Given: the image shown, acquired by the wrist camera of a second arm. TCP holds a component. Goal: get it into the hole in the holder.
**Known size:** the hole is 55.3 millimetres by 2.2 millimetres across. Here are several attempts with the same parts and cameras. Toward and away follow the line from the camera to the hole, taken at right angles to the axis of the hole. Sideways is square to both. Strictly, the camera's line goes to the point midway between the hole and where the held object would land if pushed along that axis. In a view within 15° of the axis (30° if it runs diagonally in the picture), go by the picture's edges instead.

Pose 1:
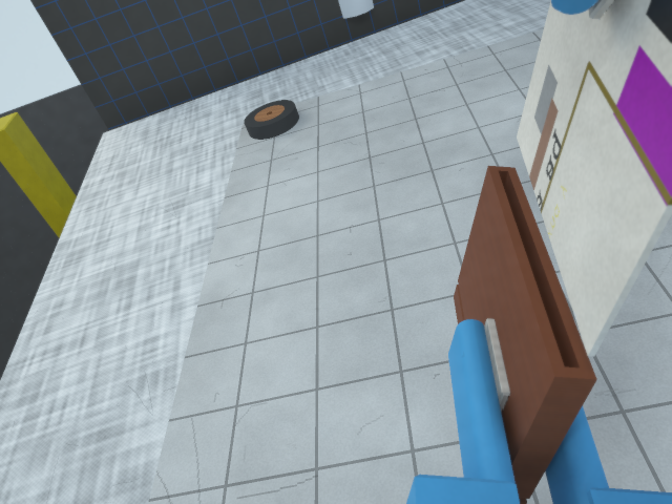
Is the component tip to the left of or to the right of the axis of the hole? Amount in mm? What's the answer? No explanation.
1.3 mm right
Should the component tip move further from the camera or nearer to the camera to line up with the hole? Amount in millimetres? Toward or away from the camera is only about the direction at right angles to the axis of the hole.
3.3 mm further
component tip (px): x=547, y=225
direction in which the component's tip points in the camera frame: [0.01, 0.71, 0.70]

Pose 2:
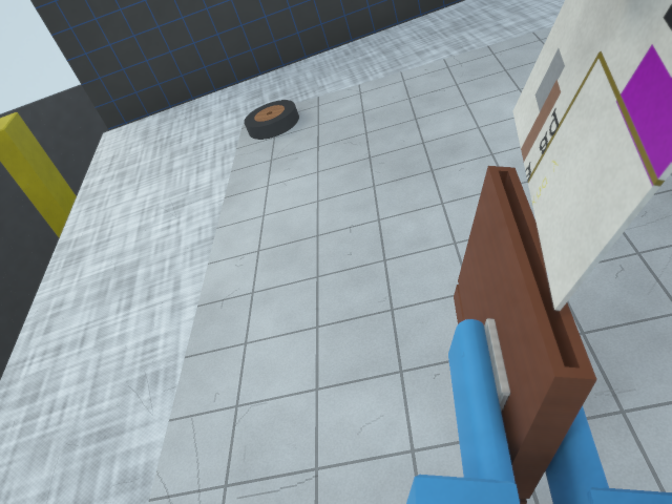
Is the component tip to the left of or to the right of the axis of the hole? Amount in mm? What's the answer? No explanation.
2.9 mm left
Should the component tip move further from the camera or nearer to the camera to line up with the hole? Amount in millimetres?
8.0 mm nearer
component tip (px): x=532, y=194
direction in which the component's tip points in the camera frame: [-0.15, 0.64, 0.75]
